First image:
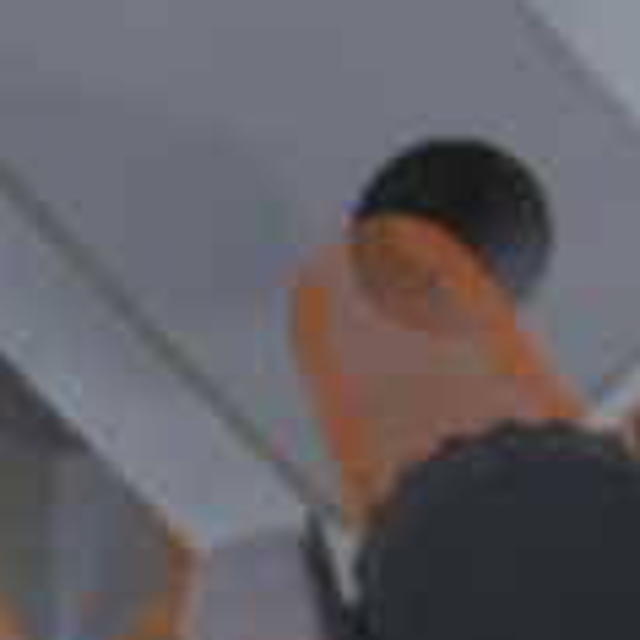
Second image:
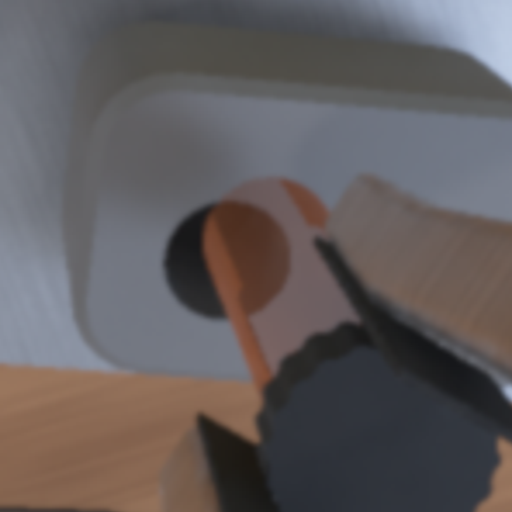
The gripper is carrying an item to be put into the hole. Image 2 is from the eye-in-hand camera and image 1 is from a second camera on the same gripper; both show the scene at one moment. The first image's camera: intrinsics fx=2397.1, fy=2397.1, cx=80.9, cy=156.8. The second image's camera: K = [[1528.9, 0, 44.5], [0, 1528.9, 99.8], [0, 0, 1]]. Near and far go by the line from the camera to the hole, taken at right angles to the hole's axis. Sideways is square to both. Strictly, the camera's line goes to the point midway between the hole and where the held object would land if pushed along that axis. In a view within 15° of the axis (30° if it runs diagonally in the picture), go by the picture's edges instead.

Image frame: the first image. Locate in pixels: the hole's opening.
(451, 238)
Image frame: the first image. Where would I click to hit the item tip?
(385, 313)
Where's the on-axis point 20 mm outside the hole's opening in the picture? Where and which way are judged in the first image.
(506, 292)
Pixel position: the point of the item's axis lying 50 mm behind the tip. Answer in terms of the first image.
(517, 569)
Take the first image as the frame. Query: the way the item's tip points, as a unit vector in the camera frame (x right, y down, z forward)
[-0.02, -0.21, 0.98]
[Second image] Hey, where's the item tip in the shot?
(267, 237)
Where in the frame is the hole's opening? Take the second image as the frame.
(227, 261)
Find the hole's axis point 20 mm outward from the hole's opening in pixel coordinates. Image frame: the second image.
(254, 327)
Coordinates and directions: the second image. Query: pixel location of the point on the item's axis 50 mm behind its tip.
(361, 413)
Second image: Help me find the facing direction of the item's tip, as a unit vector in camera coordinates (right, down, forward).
[-0.02, -0.21, 0.98]
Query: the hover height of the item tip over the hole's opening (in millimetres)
11 mm
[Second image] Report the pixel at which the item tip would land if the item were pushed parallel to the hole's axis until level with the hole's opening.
(252, 206)
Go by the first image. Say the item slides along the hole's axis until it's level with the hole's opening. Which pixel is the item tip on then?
(362, 283)
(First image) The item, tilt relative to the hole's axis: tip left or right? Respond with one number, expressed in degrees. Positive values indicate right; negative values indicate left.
+1
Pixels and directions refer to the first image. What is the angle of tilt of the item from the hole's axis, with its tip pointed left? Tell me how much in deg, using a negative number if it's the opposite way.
-1
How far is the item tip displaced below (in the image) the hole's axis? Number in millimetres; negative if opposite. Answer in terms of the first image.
+4
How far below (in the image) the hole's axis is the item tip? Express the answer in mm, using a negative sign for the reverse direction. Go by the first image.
+4
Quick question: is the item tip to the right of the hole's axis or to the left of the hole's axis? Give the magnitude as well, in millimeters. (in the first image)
left, 7 mm
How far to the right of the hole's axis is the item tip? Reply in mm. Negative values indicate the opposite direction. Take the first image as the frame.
-7
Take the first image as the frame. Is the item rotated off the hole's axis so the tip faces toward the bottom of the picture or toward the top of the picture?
up
